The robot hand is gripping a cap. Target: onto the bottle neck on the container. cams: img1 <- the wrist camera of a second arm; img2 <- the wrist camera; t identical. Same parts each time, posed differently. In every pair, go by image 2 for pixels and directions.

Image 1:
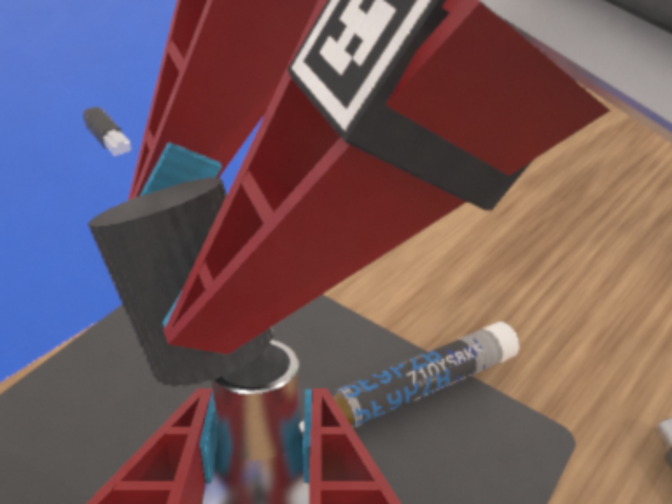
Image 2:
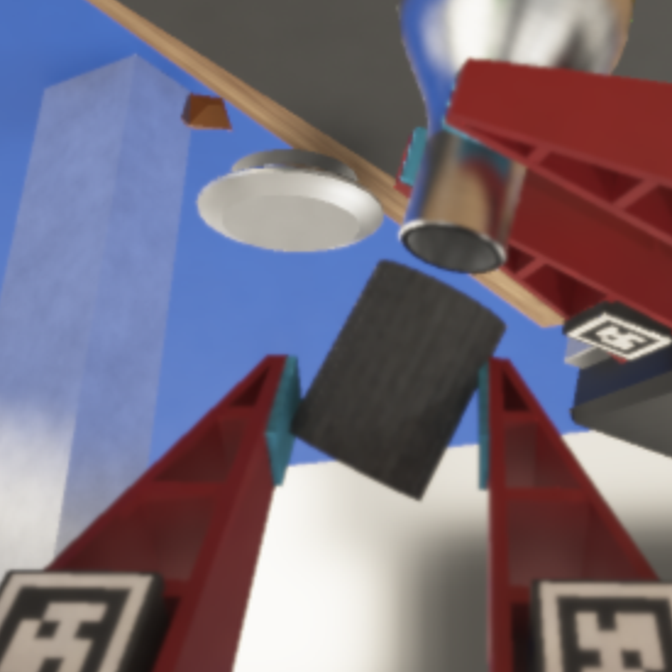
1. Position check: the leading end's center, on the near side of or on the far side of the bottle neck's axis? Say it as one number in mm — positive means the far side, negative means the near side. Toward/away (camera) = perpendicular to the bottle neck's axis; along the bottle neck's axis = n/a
7.4

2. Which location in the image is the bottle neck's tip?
[451, 250]

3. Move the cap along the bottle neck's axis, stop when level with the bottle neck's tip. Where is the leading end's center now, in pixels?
[449, 269]

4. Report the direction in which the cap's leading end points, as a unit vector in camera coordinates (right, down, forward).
[0.45, -0.86, 0.25]

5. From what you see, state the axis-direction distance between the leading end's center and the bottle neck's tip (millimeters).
4.7 mm

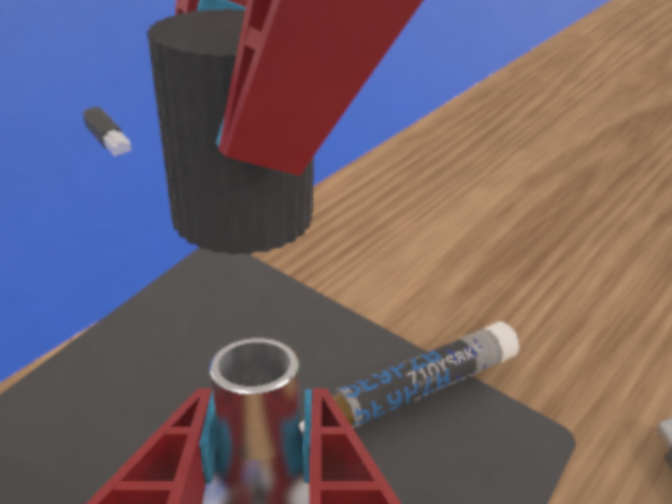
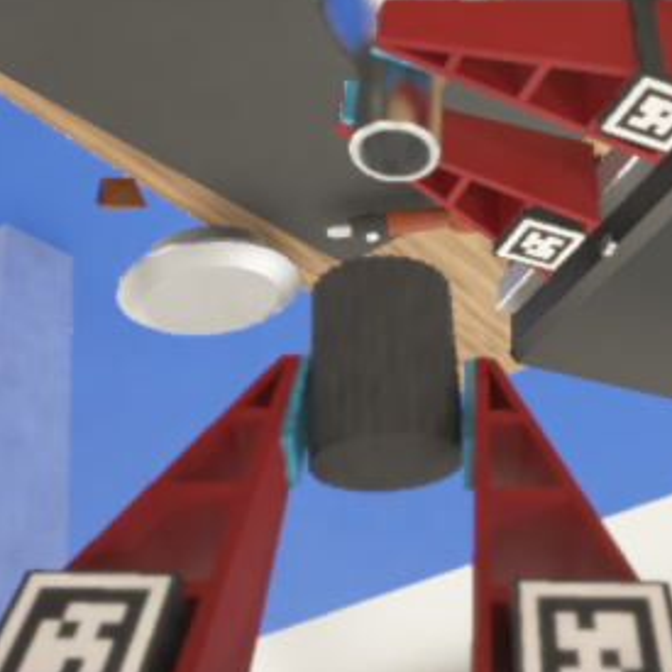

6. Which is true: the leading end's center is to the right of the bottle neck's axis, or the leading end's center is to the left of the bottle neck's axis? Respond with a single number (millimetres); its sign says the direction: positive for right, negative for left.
-0.2

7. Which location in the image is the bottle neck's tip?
[394, 154]

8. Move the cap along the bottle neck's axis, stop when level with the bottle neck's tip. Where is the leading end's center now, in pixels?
[393, 154]

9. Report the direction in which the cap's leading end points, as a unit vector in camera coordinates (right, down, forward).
[-0.09, -0.80, 0.59]

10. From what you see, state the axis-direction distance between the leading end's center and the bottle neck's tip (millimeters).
31.1 mm

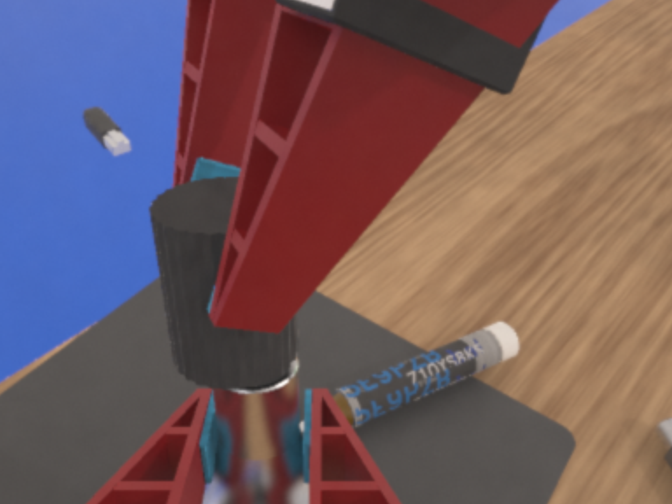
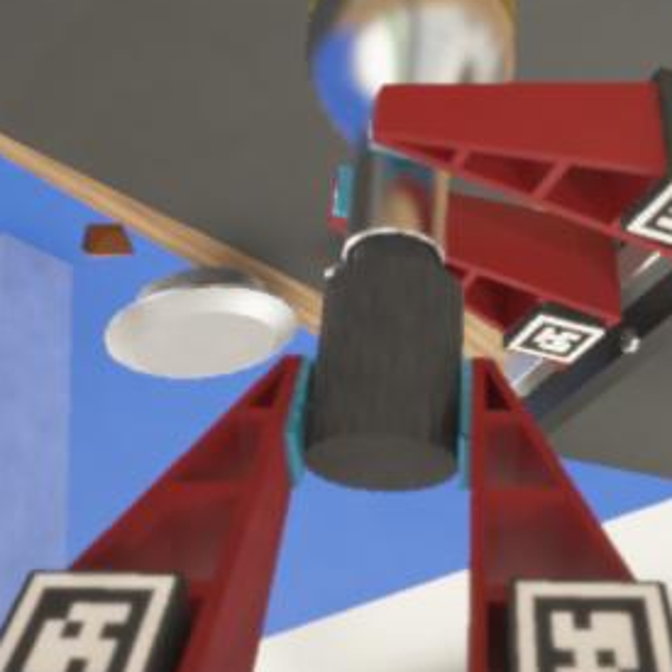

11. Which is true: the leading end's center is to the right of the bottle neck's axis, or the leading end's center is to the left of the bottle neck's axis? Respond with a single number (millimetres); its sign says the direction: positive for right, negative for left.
0.6

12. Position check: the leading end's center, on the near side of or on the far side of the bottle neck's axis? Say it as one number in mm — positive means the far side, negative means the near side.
3.4

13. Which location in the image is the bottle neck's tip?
[394, 260]

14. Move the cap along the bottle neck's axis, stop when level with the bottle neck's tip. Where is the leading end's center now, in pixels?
[396, 271]

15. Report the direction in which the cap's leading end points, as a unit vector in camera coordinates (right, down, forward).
[0.02, -0.80, 0.60]

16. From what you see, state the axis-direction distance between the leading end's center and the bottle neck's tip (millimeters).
4.5 mm

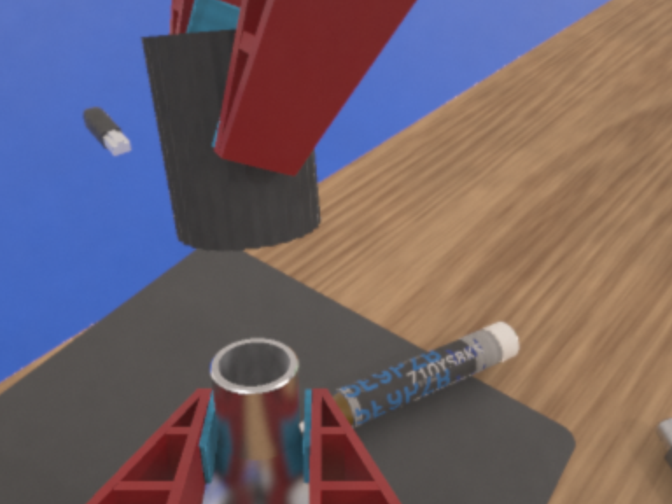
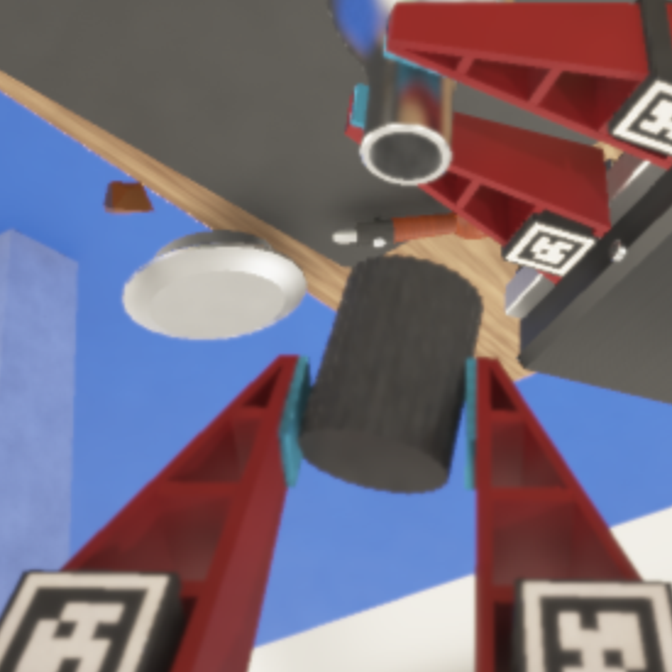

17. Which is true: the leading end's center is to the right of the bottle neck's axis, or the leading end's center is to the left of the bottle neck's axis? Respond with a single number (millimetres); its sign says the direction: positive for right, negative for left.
3.7

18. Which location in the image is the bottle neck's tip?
[405, 156]

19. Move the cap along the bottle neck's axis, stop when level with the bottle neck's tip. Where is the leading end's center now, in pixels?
[425, 157]

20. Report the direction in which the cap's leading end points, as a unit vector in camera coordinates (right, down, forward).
[0.19, -0.79, 0.59]

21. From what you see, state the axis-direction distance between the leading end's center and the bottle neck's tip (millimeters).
30.8 mm

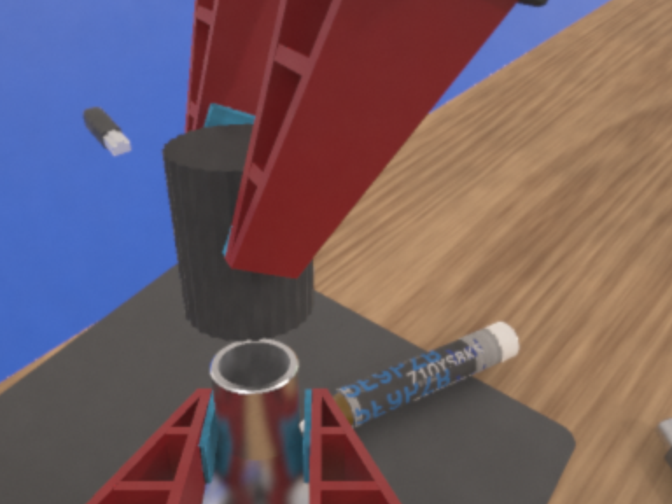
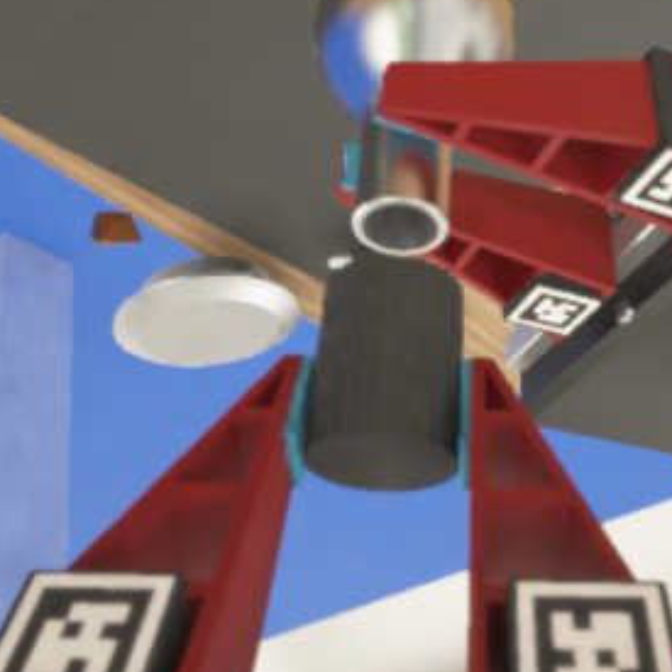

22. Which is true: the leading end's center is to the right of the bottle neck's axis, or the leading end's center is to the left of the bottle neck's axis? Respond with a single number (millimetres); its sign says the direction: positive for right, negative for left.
0.0

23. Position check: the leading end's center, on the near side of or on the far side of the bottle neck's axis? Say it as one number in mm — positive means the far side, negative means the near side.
0.0

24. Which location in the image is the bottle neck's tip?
[400, 228]

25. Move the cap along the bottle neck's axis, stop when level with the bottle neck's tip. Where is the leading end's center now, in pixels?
[400, 228]

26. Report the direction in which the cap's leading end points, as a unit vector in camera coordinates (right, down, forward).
[0.02, -0.80, 0.60]

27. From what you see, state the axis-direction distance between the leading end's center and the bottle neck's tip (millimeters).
13.6 mm

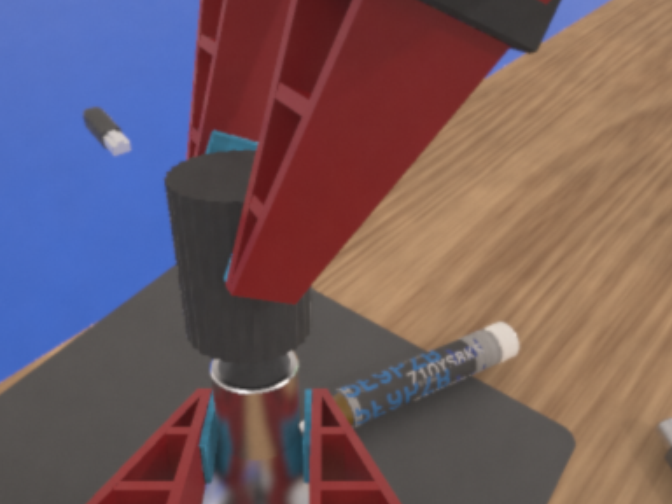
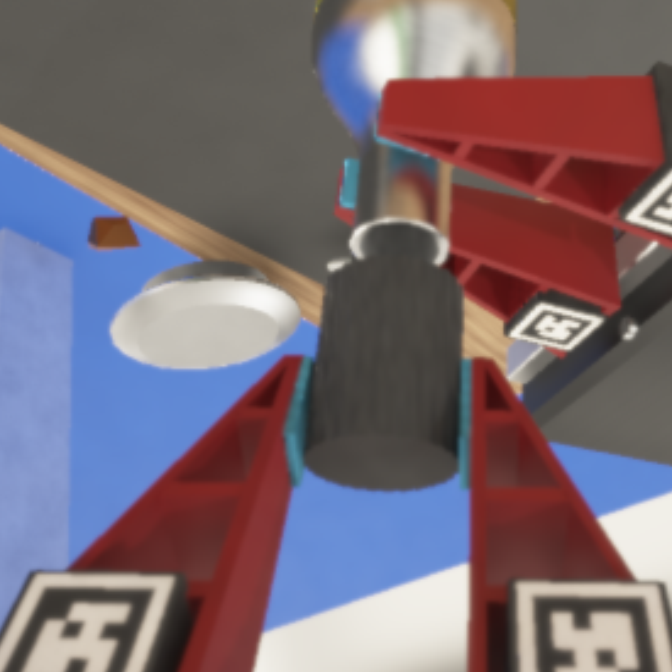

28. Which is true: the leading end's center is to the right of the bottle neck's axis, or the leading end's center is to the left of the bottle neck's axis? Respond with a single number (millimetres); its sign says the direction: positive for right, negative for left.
-0.3

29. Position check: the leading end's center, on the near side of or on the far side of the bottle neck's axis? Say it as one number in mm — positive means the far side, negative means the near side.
0.3

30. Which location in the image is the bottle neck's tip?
[399, 249]

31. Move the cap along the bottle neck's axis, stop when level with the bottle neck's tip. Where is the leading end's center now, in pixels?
[397, 250]

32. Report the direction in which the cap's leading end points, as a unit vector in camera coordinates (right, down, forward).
[0.02, -0.80, 0.59]

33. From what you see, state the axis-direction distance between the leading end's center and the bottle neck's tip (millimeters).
8.9 mm
